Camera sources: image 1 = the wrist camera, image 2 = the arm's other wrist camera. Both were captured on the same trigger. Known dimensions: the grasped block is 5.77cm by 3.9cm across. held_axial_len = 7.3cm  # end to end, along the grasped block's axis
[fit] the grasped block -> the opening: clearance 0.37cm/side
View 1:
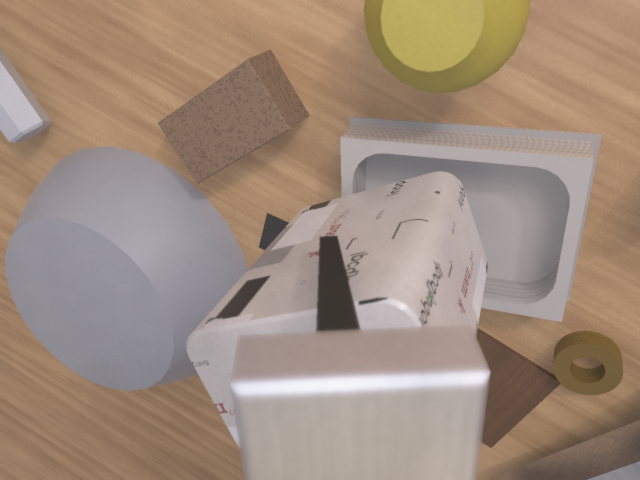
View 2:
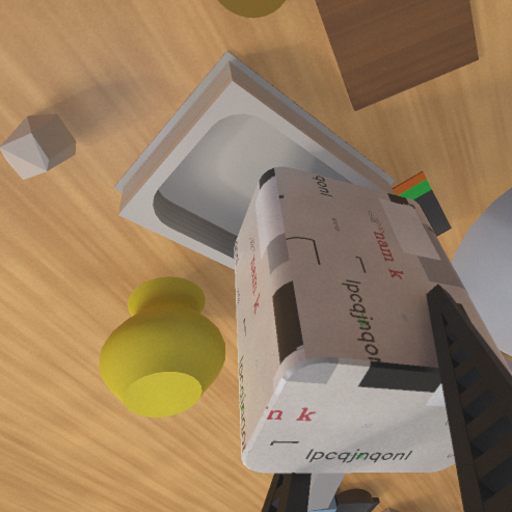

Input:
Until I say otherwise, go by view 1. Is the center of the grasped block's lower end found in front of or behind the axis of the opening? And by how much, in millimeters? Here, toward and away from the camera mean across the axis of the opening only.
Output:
12.8 mm behind
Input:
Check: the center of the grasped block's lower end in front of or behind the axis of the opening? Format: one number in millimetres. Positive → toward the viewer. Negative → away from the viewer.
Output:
-12.8
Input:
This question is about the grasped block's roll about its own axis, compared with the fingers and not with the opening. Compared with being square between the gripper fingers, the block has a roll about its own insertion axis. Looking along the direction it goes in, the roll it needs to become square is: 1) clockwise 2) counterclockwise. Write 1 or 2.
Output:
1
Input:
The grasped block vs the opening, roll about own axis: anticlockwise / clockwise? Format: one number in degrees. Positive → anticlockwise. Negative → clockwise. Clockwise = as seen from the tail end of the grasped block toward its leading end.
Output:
+21
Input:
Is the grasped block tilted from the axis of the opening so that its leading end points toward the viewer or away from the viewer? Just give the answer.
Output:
away
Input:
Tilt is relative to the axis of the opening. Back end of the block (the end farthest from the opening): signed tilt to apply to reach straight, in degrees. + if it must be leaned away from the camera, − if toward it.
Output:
2°
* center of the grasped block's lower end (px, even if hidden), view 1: [388, 243]
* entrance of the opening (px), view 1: [451, 230]
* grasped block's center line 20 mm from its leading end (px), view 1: [372, 273]
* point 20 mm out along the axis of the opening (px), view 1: [438, 260]
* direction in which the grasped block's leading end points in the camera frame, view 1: [0.32, -0.45, 0.84]
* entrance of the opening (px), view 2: [272, 209]
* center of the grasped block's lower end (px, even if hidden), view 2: [329, 229]
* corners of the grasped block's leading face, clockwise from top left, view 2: [267, 163], [424, 203], [379, 282], [231, 256]
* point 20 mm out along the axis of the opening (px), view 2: [281, 249]
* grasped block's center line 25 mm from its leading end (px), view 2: [344, 279]
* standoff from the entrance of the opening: 3.4 mm
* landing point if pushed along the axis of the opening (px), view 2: [327, 223]
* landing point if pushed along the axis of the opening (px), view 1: [390, 238]
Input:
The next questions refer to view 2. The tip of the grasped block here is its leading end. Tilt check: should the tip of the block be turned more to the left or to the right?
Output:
left
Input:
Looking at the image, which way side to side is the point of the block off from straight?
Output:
Right
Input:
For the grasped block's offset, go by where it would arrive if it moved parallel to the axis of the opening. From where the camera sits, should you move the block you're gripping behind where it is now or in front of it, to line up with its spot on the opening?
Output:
In front
